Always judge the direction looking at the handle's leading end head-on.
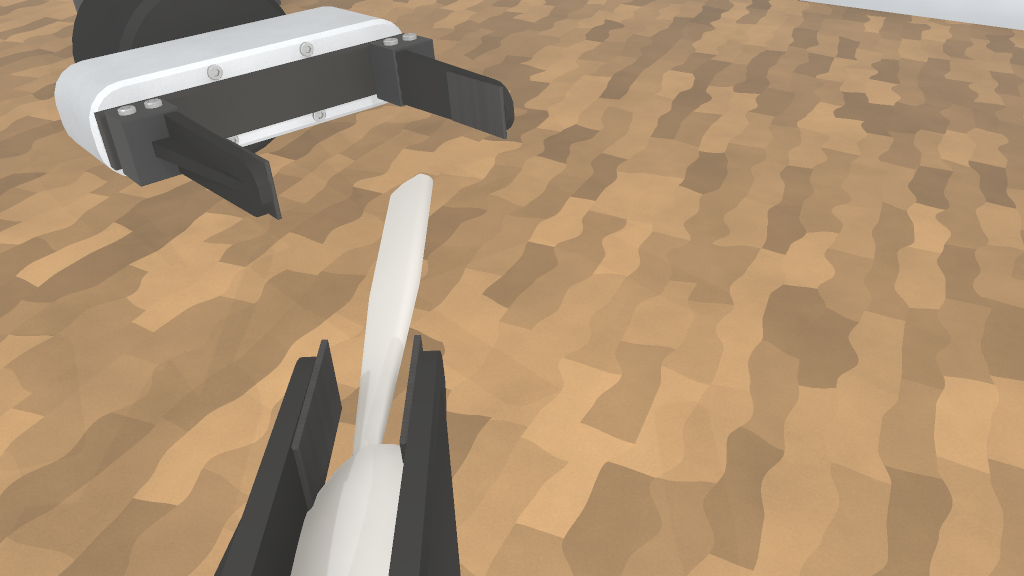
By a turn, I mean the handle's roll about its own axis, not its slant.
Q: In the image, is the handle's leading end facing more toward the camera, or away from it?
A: away

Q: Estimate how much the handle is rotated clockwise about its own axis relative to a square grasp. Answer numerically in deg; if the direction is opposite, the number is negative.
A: +30.2
